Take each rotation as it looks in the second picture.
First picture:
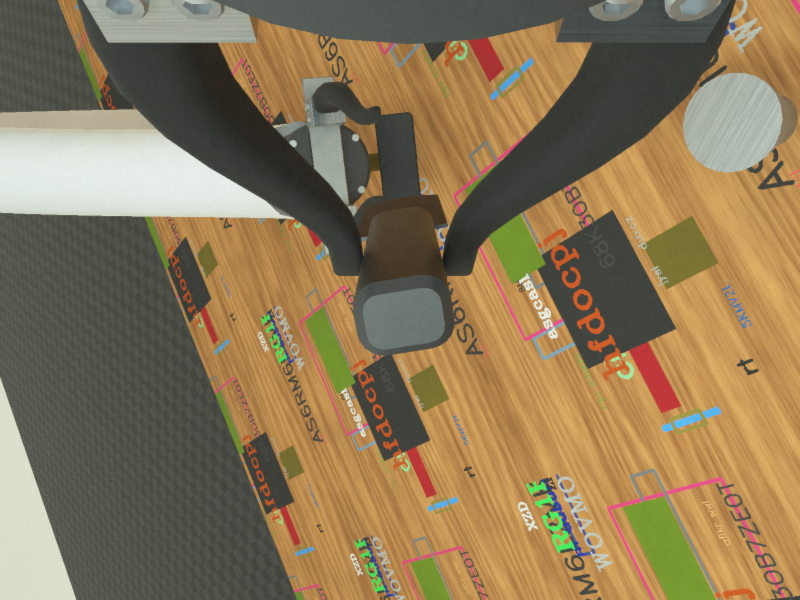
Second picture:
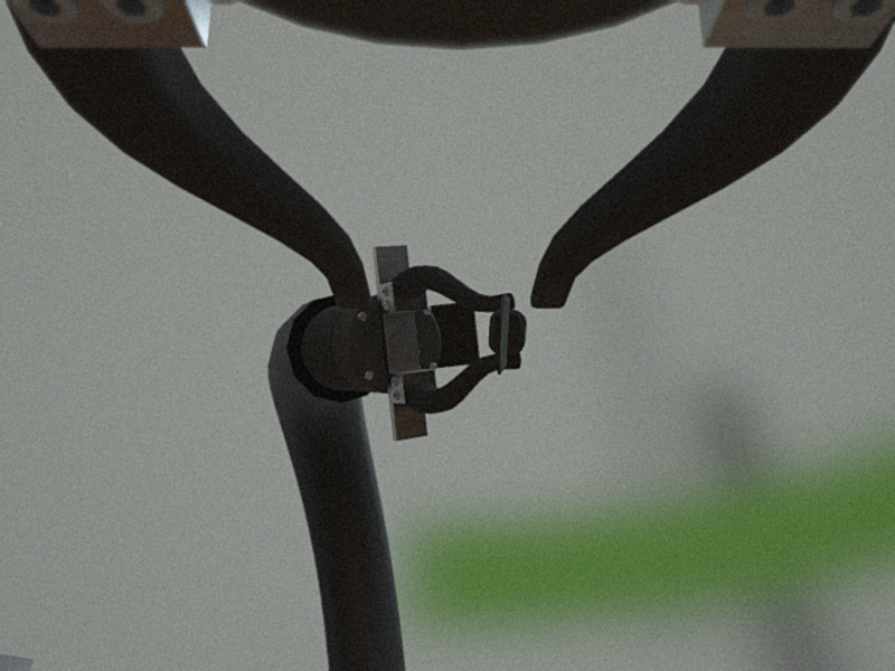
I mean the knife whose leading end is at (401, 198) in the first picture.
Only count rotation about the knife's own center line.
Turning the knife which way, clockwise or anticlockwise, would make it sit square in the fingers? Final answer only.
Anticlockwise
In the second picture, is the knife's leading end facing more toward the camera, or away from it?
Toward
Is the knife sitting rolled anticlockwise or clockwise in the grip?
Clockwise
